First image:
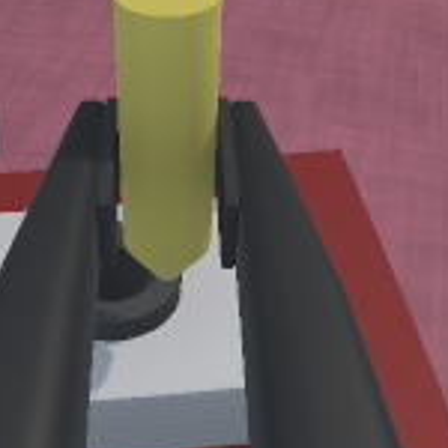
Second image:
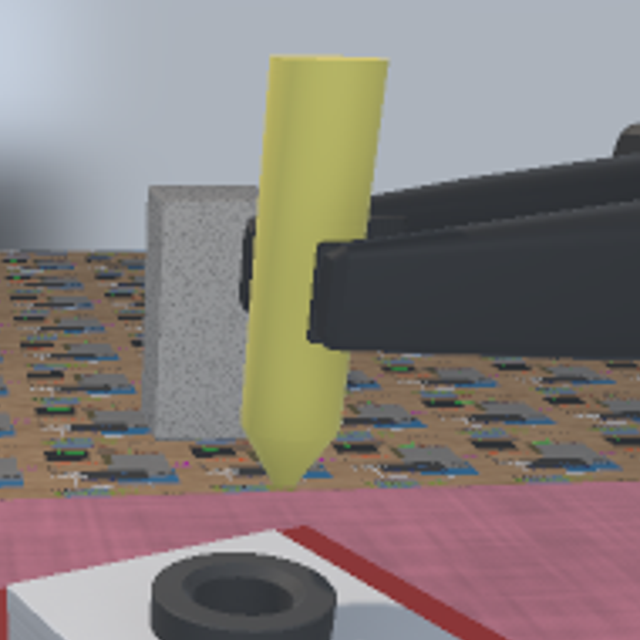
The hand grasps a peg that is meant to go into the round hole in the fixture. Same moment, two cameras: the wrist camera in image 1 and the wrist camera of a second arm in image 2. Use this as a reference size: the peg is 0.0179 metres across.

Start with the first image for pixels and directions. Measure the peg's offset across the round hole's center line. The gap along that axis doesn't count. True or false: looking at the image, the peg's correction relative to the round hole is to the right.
False
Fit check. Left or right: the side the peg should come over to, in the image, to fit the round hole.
Left
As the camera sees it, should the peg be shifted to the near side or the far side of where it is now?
the far side
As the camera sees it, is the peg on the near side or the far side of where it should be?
the near side
